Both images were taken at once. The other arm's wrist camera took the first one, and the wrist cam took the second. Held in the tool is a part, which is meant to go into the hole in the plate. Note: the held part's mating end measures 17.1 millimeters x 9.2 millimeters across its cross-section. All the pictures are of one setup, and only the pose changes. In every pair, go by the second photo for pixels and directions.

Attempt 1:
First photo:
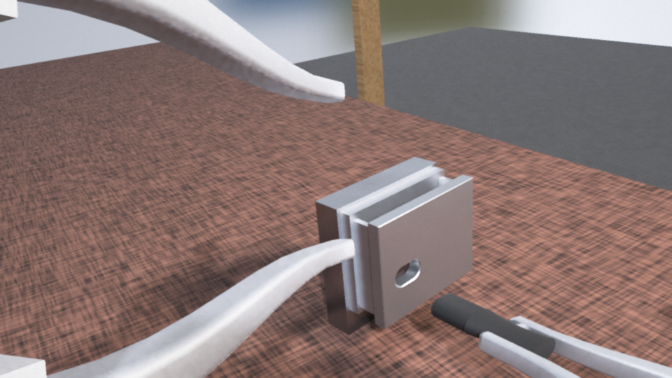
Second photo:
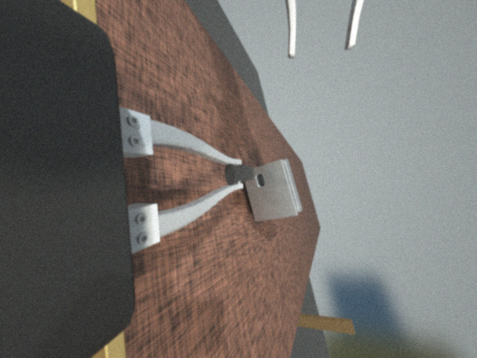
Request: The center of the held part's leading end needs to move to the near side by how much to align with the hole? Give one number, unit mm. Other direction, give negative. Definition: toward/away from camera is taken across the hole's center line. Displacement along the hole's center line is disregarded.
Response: 1
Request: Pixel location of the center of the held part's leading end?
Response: [250, 173]
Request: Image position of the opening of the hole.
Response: [260, 180]
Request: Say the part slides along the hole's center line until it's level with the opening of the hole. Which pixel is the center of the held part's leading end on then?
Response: [258, 172]

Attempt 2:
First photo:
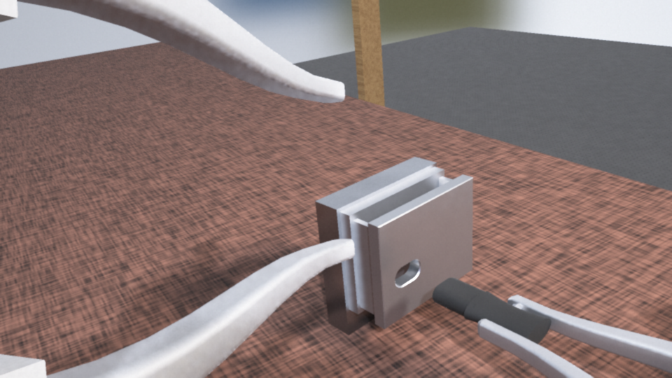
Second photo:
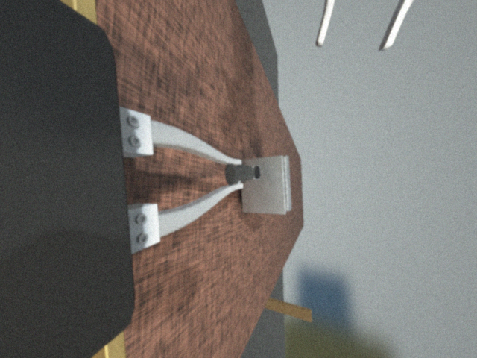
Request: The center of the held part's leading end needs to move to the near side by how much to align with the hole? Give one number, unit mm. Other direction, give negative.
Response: 0
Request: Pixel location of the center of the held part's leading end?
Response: [250, 173]
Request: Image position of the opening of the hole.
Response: [256, 172]
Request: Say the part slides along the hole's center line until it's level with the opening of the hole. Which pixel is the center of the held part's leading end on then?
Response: [256, 172]

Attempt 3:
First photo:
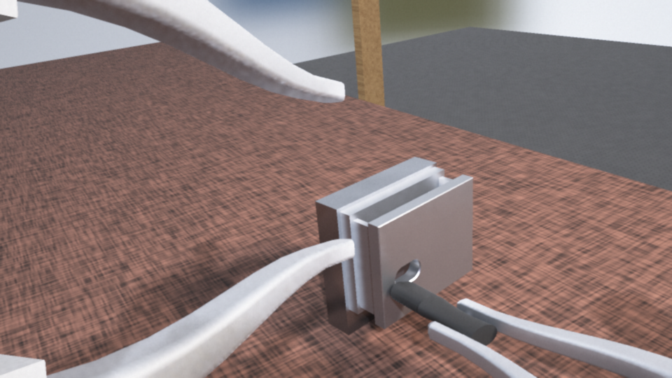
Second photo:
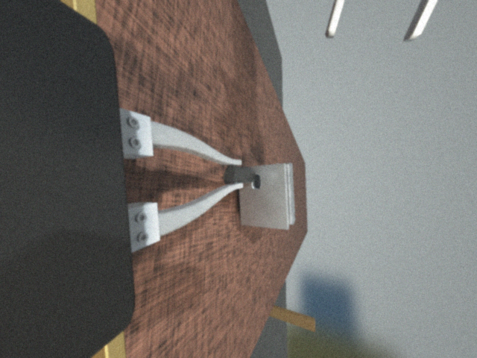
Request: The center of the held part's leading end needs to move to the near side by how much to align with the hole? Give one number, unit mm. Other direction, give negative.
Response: 5
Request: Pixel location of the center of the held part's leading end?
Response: [251, 175]
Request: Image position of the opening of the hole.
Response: [256, 181]
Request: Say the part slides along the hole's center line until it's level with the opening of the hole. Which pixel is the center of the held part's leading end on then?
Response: [251, 175]

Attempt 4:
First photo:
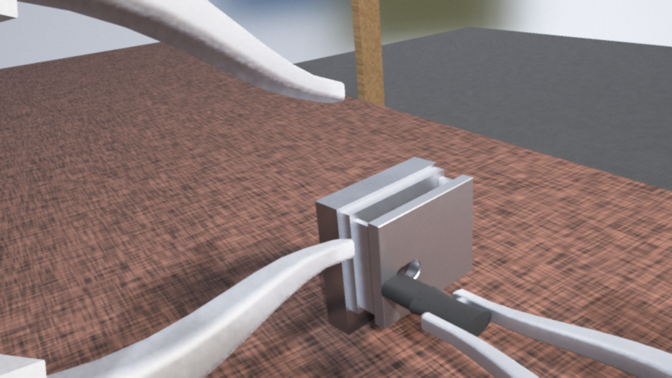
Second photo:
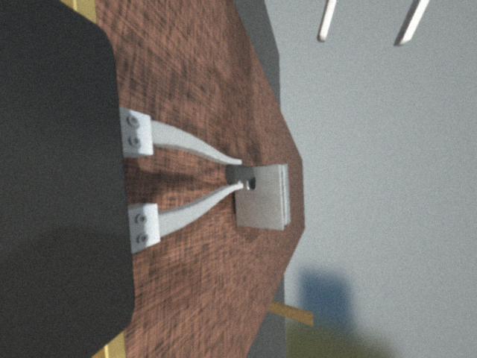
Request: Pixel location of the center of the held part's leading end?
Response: [250, 173]
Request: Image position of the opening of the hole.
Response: [251, 182]
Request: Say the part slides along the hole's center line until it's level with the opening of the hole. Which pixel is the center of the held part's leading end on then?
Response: [250, 173]
